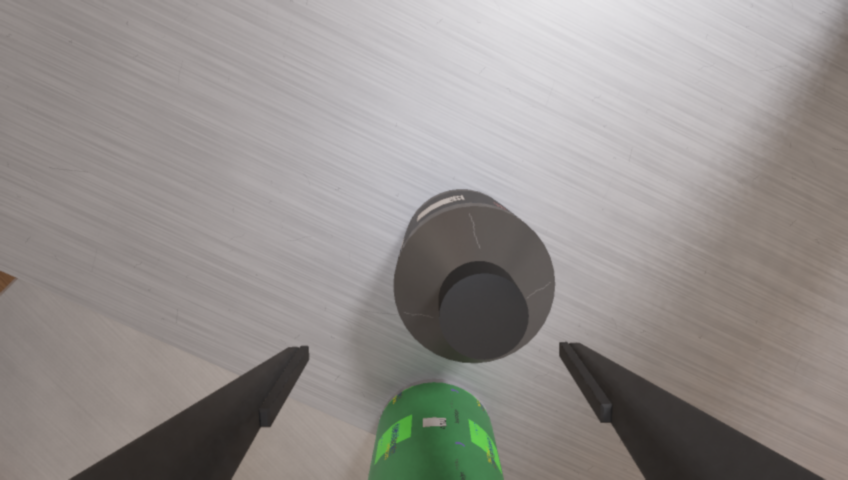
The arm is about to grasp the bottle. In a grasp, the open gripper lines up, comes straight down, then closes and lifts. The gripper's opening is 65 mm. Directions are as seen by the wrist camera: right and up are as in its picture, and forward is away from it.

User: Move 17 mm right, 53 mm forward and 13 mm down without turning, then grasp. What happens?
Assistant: The fingers miss it, and close on air.
